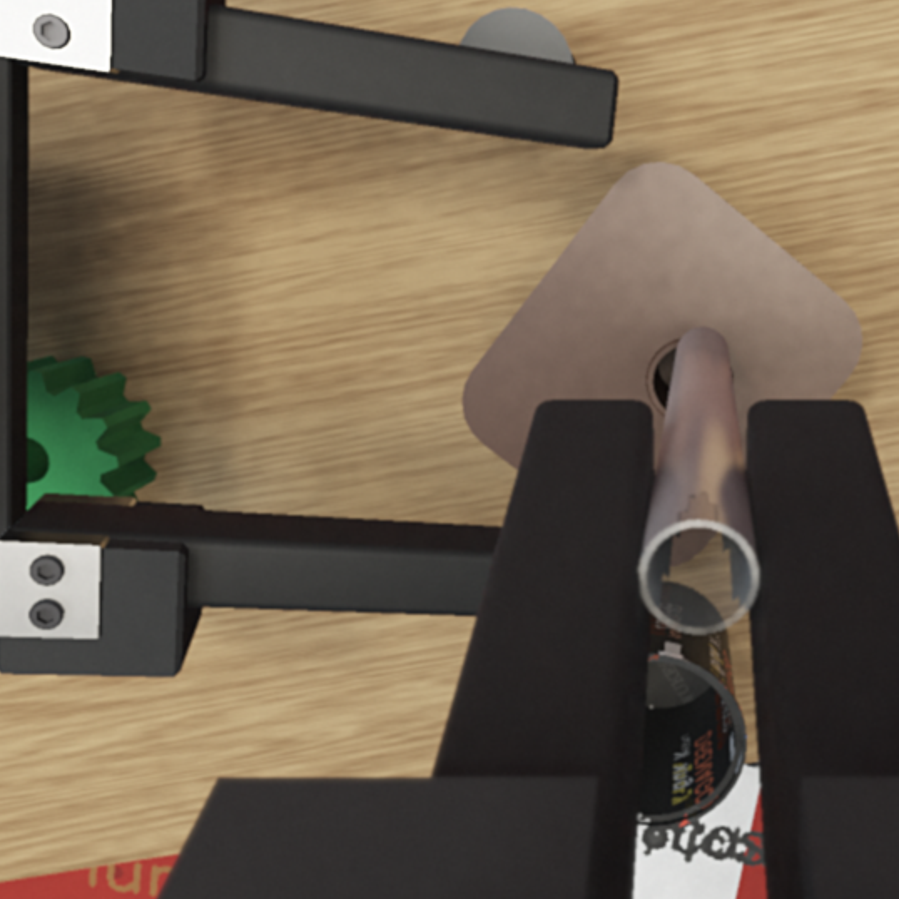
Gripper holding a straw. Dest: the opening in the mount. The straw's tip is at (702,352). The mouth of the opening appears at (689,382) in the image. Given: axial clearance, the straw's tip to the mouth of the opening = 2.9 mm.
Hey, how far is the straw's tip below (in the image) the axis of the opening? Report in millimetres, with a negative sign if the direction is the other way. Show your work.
Tip at (702,352), opening at (689,382)
Gap along the axis ≈ 2.9 mm
Pushed straight in, it lands at (702,351)
Its miss has a component of 31.0 px toward the top of the picture
Scale that way ≈ 4.69 px/mm
Offset = 31.0 / 4.69 = 6.6 mm
Final answer: -6.6
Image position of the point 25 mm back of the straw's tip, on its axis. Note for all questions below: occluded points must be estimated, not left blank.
(702,371)
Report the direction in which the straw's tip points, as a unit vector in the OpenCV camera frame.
[0.00, -0.25, 0.97]
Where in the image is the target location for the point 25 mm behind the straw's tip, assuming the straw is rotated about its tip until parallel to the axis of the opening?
(702,371)
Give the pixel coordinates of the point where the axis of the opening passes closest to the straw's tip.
(689,384)
